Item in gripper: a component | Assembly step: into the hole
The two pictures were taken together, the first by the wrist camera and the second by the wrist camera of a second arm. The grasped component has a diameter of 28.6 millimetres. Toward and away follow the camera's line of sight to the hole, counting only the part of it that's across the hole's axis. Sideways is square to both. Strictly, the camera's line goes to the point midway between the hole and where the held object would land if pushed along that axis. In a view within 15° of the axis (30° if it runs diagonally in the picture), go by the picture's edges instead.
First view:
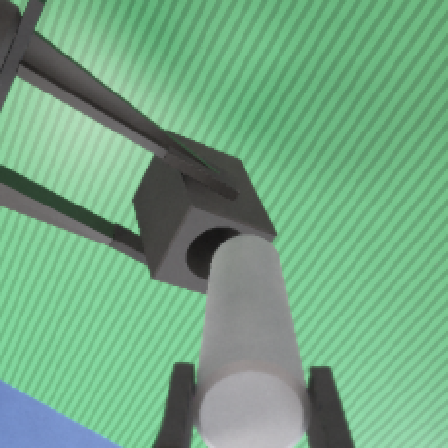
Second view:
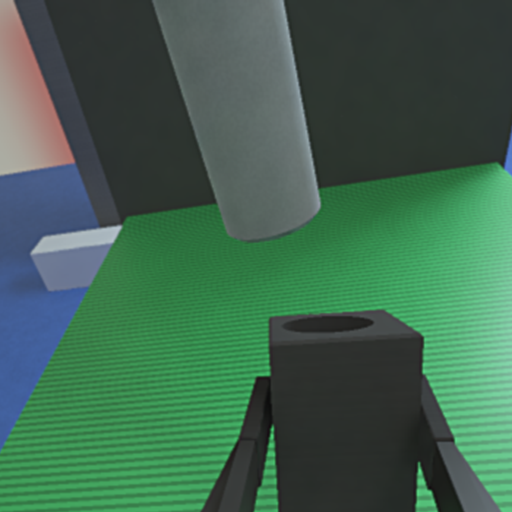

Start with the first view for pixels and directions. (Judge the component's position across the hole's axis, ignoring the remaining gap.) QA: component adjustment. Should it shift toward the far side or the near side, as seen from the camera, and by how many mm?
Far side, 12 mm
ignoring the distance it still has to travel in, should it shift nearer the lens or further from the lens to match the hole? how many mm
further from the lens, 12 mm
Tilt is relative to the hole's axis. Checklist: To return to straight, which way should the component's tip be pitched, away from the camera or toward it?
The tip should be pitched 24.1° toward the camera.
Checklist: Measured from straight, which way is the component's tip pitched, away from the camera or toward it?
The tip is pitched 24.1° away from the camera.
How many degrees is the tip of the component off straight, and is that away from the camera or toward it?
24.1°, away from the camera
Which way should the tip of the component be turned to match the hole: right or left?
Left
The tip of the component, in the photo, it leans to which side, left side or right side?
right
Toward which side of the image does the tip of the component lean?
Right
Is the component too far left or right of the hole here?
right
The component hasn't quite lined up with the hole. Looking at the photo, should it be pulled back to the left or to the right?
It should be pulled back to the left.
